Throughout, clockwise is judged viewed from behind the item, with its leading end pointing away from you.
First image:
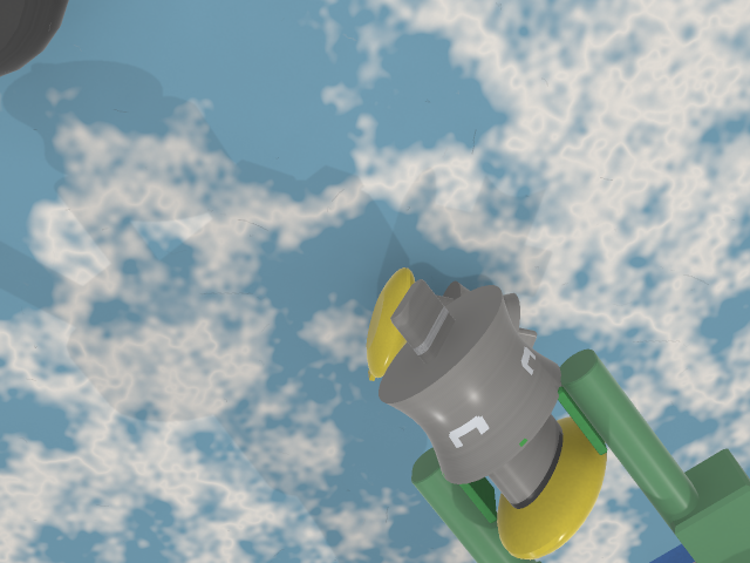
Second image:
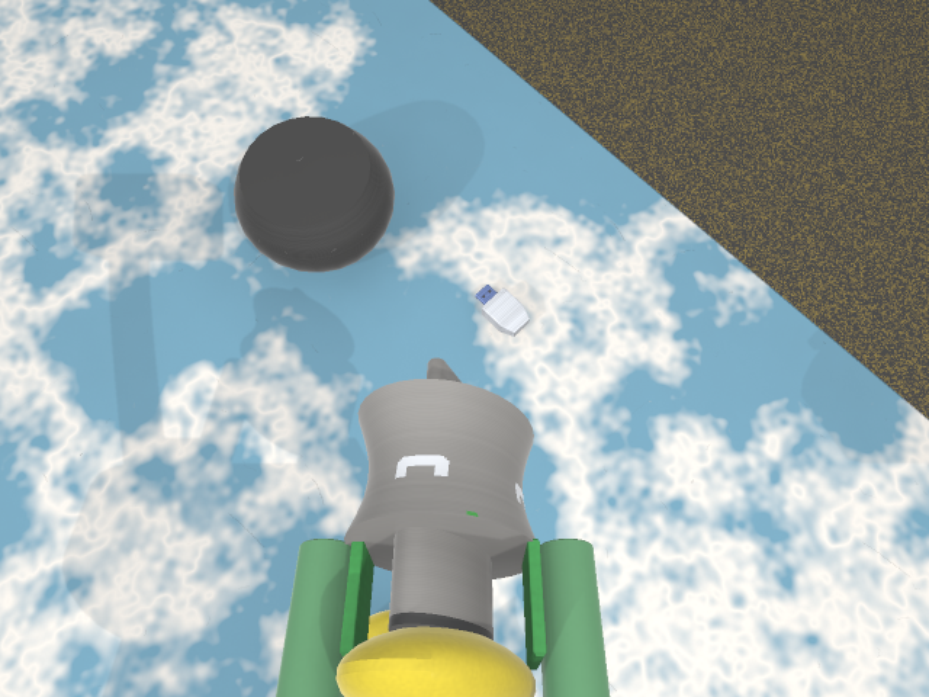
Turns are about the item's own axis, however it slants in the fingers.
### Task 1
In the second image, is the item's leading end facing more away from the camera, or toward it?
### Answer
Away
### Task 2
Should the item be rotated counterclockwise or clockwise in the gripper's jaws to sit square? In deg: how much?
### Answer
Clockwise, 21°
